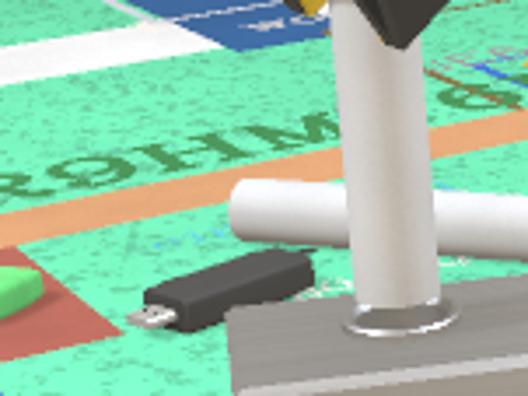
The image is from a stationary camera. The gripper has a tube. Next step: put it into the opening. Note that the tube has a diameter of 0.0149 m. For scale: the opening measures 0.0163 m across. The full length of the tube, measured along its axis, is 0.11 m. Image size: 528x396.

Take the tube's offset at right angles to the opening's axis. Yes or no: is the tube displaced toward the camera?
Yes
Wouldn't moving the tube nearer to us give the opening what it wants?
No
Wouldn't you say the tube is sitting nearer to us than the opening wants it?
Yes
